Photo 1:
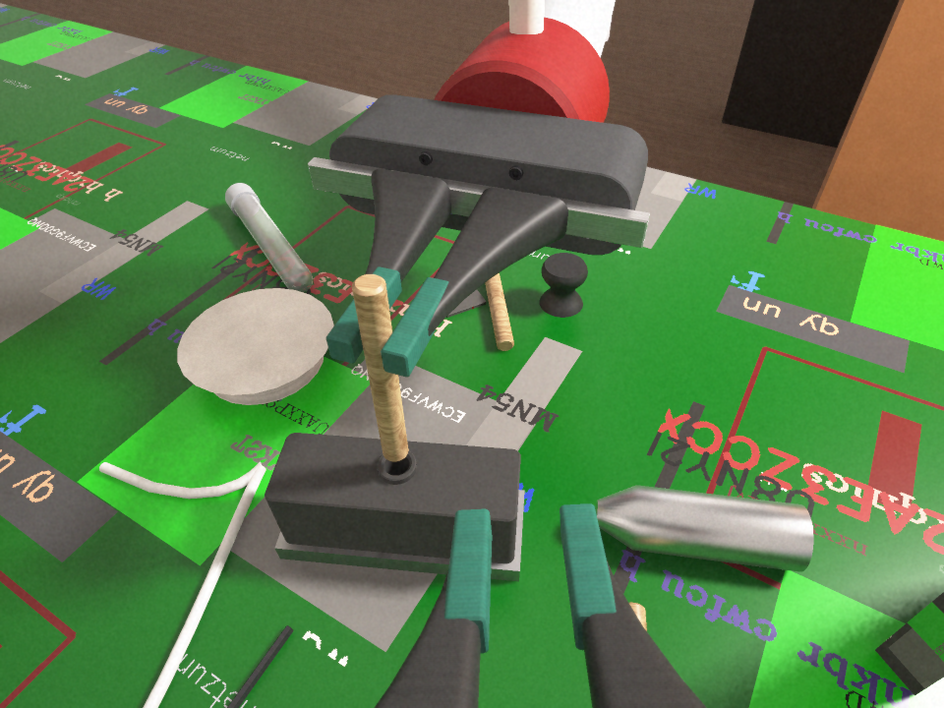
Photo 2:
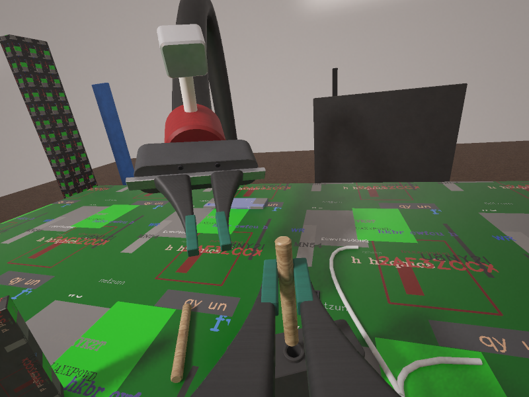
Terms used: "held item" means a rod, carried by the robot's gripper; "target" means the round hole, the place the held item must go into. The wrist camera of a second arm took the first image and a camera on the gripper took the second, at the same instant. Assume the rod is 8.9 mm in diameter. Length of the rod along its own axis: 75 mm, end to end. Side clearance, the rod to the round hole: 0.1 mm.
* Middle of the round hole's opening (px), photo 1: (396, 463)
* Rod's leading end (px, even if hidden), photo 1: (395, 452)
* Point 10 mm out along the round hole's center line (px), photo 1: (393, 446)
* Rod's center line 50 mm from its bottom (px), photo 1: (379, 350)
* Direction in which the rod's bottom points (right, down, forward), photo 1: [0.01, 0.70, 0.71]
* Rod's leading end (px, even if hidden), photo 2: (291, 341)
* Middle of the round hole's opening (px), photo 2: (293, 349)
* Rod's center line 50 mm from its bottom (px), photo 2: (286, 278)
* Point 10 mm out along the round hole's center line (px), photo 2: (293, 338)
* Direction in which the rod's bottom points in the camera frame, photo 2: [0.10, 0.93, 0.36]
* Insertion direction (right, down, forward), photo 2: [0.09, 0.93, 0.36]
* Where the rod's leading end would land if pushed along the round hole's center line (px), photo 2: (292, 349)
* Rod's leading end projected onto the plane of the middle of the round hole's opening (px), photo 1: (398, 464)

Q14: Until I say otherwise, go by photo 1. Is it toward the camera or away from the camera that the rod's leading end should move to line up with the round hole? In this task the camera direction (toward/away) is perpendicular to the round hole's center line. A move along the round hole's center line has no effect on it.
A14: Away

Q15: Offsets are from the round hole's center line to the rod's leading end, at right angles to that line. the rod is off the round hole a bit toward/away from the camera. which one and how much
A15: toward, 0.8 mm

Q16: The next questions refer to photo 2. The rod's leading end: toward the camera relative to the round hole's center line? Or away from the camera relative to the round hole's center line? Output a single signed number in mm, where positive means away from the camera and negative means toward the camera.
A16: 0.4

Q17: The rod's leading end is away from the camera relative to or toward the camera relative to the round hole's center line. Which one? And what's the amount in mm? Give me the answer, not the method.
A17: Away, 0.4 mm
